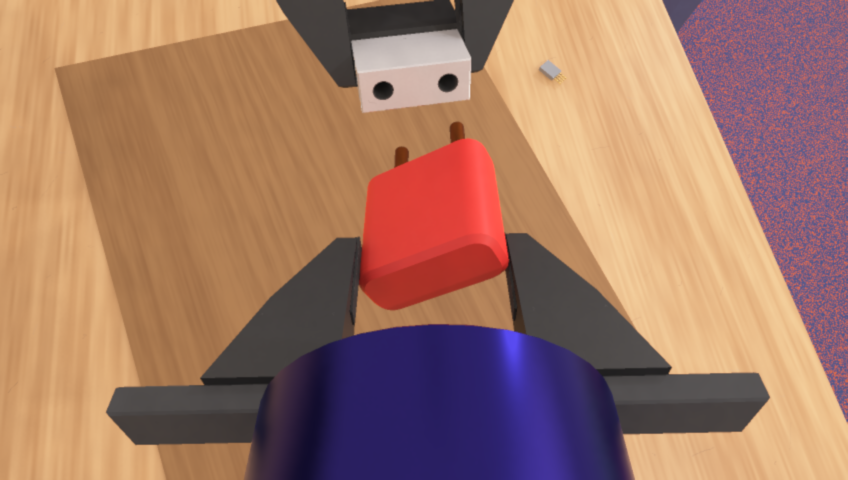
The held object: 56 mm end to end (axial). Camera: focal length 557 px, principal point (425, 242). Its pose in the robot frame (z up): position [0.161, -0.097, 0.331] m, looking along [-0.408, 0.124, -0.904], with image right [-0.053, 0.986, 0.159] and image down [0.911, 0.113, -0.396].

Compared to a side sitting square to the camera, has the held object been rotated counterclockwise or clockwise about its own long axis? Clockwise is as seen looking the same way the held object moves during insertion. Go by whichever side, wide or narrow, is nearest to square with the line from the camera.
counterclockwise
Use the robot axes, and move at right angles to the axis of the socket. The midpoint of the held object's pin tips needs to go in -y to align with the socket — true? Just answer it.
yes
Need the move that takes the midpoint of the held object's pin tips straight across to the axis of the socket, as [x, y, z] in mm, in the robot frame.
[-4.8, -6.0, 15.1]
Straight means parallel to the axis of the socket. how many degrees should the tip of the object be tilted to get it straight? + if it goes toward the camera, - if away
+3°
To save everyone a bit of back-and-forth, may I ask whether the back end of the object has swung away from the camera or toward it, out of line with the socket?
Toward
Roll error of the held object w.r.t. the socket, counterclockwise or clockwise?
counterclockwise
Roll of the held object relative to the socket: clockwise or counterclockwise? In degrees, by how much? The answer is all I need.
counterclockwise, 26°
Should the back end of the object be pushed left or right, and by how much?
Right, 9°
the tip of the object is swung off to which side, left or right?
right
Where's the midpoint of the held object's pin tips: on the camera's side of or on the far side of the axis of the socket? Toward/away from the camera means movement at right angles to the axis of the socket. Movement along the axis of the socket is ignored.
far side
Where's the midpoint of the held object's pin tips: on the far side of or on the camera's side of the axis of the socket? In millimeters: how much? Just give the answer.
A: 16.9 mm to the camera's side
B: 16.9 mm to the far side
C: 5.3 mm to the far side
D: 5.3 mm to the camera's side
B
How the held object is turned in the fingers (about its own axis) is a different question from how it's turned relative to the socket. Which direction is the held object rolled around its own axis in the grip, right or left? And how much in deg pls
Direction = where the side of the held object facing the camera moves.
left, 26°
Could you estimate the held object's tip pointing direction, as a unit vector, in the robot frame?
[-0.94, -0.01, -0.34]
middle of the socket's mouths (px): (415, 86)
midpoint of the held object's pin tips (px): (428, 139)
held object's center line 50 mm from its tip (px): (431, 259)
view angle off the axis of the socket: 32°
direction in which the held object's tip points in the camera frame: [-0.01, -0.72, 0.69]
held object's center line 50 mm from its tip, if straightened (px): (466, 258)
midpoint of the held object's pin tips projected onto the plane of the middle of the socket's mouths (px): (427, 133)
